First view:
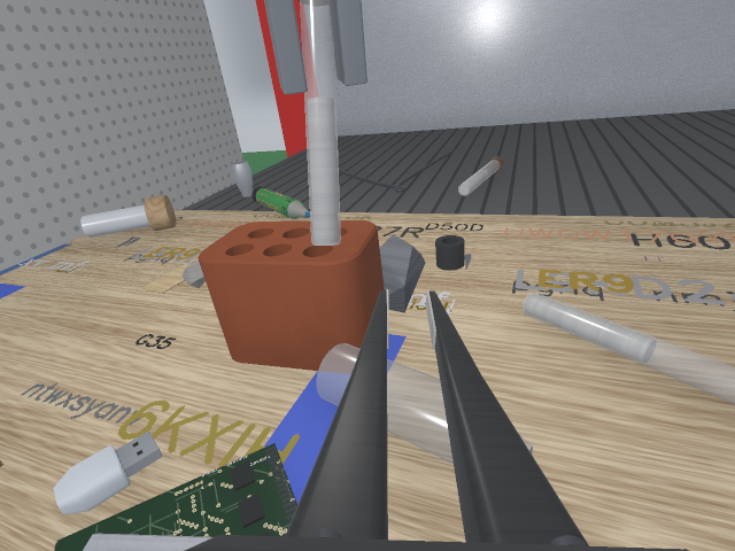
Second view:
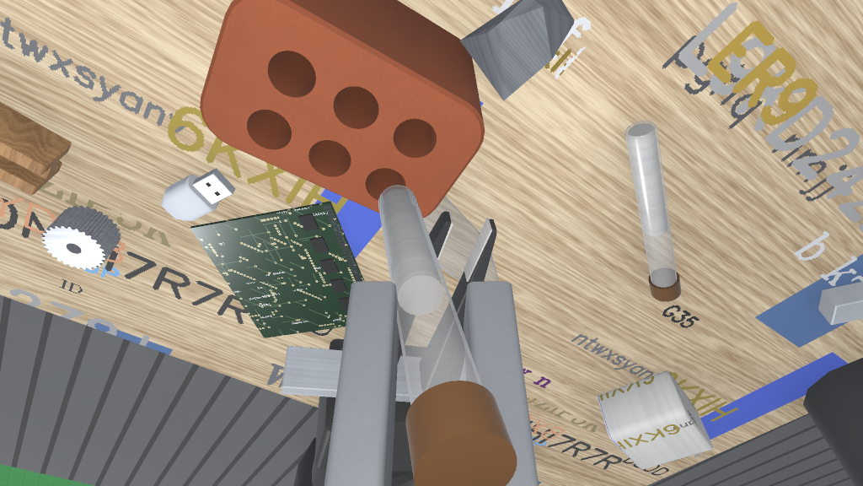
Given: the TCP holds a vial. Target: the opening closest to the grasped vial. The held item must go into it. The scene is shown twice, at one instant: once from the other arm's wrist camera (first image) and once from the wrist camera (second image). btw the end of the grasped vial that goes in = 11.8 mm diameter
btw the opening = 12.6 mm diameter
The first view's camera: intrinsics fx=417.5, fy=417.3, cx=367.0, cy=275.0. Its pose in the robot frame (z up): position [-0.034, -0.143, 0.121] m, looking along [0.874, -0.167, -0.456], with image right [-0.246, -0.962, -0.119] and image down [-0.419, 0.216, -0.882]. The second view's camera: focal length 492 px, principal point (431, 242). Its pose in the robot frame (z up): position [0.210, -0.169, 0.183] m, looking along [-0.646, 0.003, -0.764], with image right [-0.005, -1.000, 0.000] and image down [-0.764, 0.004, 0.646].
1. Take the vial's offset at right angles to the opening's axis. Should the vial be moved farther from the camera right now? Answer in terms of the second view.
No

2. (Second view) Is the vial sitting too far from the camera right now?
Yes

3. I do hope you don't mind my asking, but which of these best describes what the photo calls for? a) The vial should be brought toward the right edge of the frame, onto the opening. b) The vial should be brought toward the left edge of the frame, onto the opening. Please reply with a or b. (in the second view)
b

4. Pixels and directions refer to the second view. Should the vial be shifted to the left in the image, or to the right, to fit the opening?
It should be shifted to the left.

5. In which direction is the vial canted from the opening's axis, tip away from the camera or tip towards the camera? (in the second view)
away

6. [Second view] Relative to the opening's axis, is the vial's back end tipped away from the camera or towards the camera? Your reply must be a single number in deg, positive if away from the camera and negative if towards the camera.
-14.8

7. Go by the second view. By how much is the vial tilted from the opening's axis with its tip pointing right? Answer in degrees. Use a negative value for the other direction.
-7.0

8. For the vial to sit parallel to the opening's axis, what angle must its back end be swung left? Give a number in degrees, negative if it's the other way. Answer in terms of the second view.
7.0

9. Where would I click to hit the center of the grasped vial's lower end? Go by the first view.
(326, 244)

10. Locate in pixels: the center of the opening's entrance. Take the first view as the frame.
(317, 250)

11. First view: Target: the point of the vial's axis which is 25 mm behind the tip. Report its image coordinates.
(323, 179)

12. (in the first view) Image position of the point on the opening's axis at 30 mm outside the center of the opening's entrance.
(304, 178)

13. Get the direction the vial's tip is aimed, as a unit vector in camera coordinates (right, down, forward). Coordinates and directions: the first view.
[0.02, 0.98, 0.21]

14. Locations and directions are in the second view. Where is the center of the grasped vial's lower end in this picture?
(397, 202)

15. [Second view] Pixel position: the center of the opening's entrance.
(385, 185)

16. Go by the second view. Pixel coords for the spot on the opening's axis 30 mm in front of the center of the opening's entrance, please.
(377, 248)

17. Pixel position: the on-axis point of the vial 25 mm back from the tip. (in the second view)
(406, 236)

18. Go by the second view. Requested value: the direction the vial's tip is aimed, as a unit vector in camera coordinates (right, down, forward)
[-0.16, -0.44, 0.88]

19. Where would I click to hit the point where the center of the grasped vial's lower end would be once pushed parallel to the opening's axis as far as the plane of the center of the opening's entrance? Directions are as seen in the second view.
(397, 195)

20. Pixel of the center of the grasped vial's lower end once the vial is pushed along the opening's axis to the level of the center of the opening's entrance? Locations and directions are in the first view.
(327, 252)

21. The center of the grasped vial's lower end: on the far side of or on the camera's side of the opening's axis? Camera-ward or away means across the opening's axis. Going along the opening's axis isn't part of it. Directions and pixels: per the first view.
camera's side

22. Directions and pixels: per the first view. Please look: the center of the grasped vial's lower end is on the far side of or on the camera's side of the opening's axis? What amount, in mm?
3.5 mm to the camera's side
